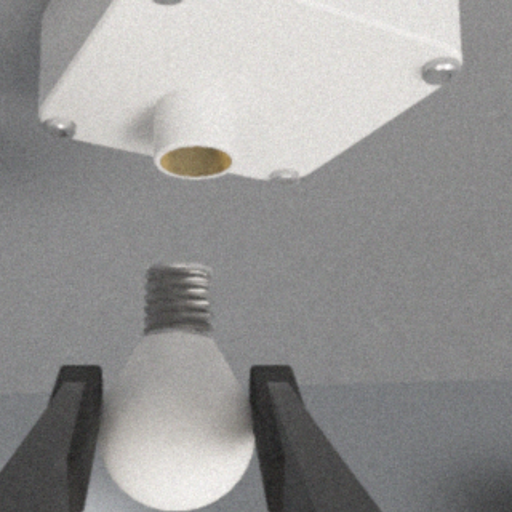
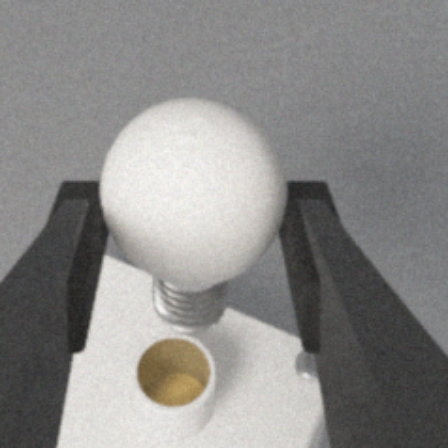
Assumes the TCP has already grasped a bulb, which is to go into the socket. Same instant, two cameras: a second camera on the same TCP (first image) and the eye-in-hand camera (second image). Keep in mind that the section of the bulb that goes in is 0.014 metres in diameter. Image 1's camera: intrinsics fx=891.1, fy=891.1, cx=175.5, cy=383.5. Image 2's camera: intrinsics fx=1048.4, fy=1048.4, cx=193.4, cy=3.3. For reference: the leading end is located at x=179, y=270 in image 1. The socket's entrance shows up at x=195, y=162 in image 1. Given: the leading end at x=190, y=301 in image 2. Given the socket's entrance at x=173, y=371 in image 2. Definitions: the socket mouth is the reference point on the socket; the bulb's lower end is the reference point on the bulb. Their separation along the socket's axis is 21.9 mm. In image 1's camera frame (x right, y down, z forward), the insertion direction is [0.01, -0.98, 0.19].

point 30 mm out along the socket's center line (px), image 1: x=195, y=307
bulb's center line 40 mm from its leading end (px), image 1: x=175, y=474
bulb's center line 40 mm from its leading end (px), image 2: x=195, y=156
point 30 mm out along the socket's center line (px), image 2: x=172, y=287
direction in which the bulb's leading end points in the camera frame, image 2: [-0.02, 0.75, 0.66]
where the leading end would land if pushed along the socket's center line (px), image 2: x=189, y=361
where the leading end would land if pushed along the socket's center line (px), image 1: x=179, y=166

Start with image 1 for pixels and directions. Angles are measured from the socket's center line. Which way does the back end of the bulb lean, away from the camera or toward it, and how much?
Away from the camera, 2 degrees.

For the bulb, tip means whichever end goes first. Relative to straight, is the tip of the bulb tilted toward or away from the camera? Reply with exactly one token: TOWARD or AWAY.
TOWARD

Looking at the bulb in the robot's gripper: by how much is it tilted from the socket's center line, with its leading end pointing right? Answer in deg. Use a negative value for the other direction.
+1

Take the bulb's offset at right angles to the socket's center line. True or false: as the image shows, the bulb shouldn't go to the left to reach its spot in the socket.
True

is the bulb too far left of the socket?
yes

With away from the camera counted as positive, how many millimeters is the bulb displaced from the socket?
2.1 mm

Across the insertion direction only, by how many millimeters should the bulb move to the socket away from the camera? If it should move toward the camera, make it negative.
-2.1 mm
